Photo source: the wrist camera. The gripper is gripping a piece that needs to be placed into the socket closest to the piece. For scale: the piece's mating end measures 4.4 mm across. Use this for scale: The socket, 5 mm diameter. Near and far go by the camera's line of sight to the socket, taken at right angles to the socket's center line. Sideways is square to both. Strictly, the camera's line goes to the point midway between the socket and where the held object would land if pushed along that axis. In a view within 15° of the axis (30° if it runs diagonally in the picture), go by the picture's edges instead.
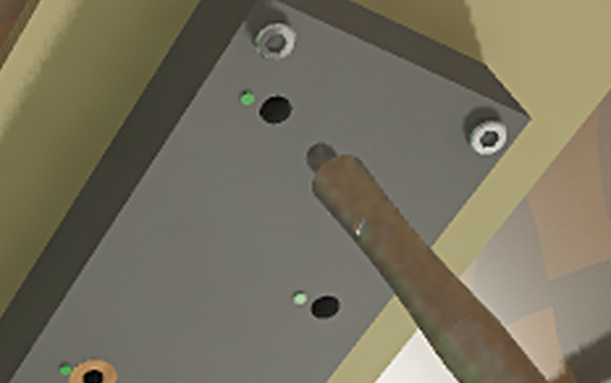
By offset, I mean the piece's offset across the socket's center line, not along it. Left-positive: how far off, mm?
-2.7 mm
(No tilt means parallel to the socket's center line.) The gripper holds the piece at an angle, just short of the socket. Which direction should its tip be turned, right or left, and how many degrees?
Right, 8 degrees
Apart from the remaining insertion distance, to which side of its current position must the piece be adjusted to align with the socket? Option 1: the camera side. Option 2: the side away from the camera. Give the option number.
1
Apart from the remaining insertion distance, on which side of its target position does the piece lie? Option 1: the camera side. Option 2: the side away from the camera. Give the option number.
2
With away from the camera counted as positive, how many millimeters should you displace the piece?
-1.7 mm
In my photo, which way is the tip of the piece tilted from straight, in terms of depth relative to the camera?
Toward the camera
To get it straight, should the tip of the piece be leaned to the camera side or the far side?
Lean it 4° to the far side.
